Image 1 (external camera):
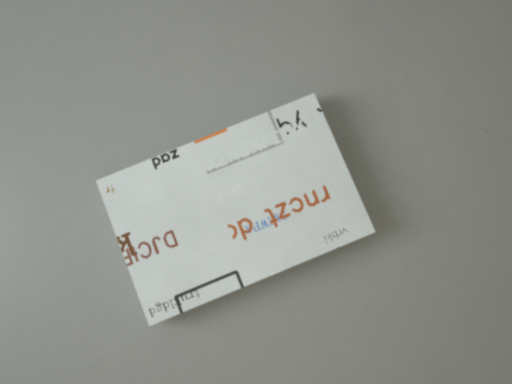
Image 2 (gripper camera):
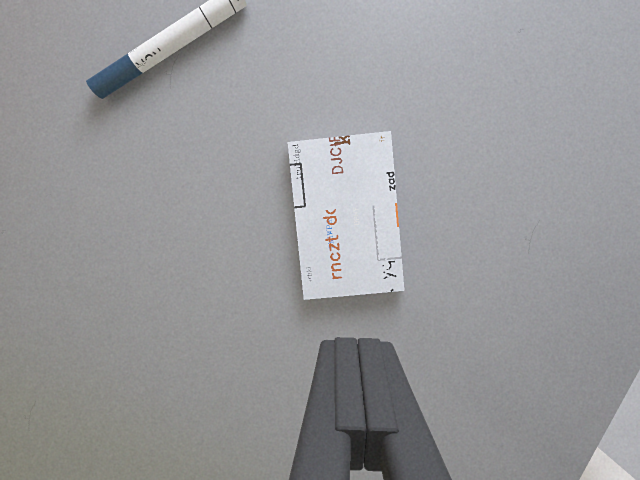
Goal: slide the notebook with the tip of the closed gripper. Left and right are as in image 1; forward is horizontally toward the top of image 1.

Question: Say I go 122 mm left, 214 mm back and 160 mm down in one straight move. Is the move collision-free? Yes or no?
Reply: No
